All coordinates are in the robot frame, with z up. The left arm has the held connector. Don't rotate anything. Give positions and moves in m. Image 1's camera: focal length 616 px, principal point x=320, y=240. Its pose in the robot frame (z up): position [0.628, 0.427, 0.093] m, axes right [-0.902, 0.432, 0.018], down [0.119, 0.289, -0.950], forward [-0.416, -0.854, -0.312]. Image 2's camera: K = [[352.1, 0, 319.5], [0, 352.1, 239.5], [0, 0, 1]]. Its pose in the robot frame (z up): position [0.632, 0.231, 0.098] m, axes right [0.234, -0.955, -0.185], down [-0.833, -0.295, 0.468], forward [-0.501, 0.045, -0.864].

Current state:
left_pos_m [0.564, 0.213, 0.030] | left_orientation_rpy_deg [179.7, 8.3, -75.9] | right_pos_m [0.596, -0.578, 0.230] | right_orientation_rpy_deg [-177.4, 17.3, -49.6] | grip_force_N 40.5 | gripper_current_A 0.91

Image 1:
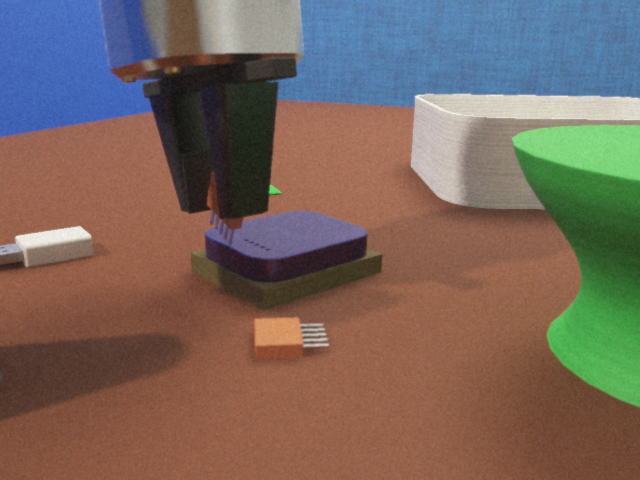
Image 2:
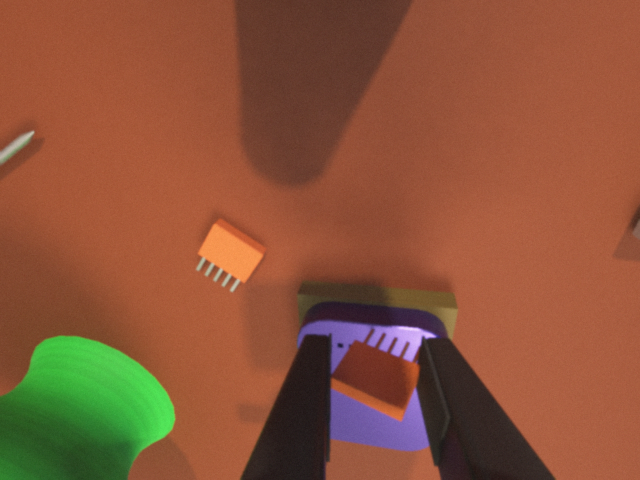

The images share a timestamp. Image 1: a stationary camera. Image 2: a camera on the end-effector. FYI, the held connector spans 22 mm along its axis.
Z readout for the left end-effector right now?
0.030 m
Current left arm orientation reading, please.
[179.7, 8.3, -75.9]
